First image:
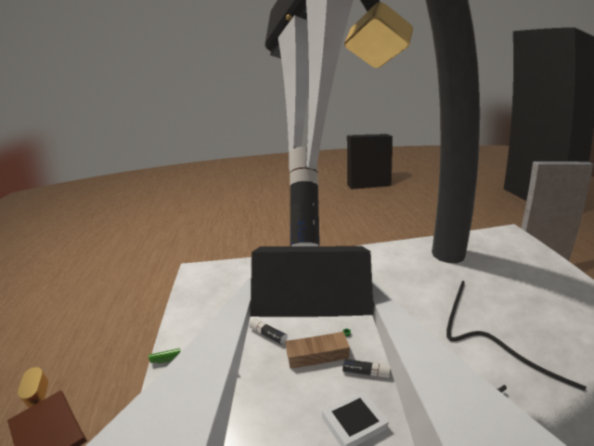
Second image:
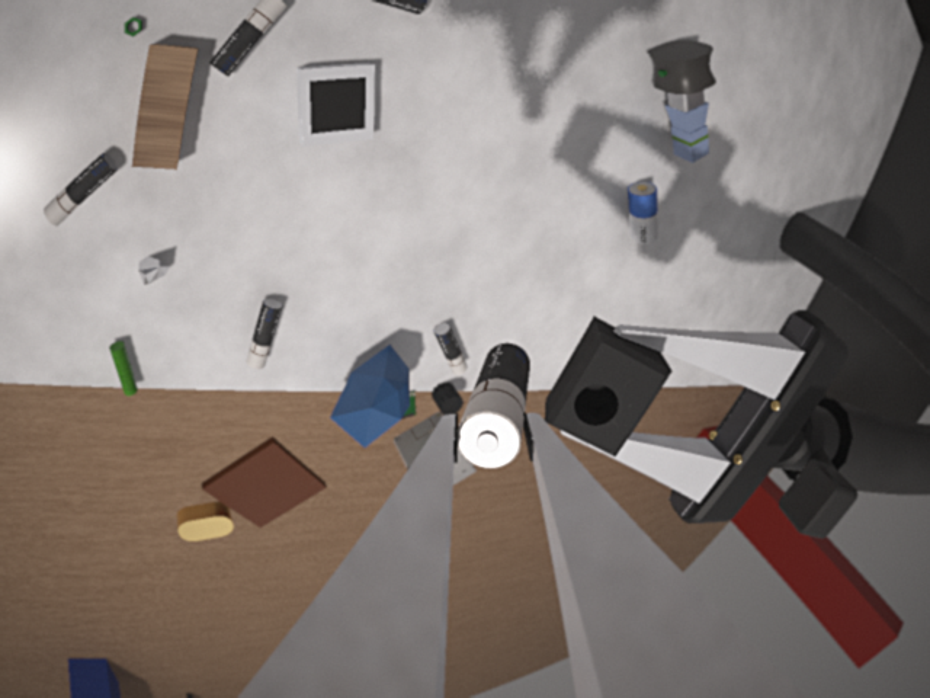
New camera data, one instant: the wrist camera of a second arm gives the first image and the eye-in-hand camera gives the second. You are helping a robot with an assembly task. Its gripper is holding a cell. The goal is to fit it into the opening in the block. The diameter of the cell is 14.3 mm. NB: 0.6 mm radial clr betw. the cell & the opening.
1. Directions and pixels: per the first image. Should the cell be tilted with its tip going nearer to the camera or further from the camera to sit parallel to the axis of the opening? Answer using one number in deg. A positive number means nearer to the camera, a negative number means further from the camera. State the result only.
0.0
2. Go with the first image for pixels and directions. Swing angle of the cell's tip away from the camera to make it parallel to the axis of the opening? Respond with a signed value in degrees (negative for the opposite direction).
0.0
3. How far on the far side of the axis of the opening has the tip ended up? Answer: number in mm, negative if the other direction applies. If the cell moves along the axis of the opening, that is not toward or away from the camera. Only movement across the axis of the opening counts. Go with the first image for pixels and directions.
34.6
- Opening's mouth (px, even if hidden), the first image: (299, 255)
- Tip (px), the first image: (304, 245)
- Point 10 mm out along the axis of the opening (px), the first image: (299, 229)
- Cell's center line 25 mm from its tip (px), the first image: (304, 196)
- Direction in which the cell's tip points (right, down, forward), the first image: [0.01, 0.96, -0.28]
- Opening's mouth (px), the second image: (596, 405)
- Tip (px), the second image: (507, 364)
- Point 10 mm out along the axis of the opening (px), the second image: (598, 418)
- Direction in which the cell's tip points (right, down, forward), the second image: [0.16, -0.31, 0.94]
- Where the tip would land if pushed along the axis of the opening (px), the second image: (510, 352)
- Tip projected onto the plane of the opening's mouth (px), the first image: (305, 269)
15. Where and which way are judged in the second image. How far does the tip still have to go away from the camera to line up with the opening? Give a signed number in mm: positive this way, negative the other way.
19.1
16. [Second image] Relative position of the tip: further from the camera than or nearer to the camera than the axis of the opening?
Nearer
